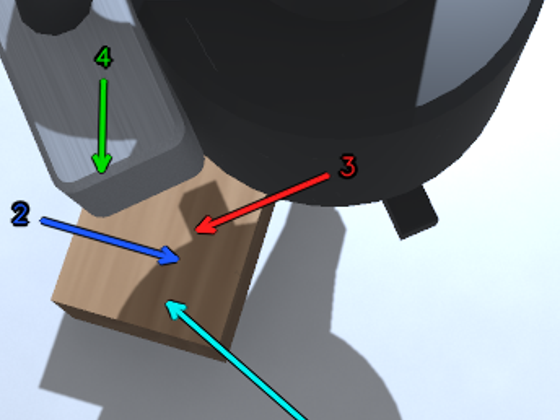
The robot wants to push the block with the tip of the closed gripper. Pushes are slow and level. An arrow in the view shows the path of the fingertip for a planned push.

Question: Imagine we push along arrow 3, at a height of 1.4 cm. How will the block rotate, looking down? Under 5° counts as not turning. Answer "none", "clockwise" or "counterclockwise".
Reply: counterclockwise
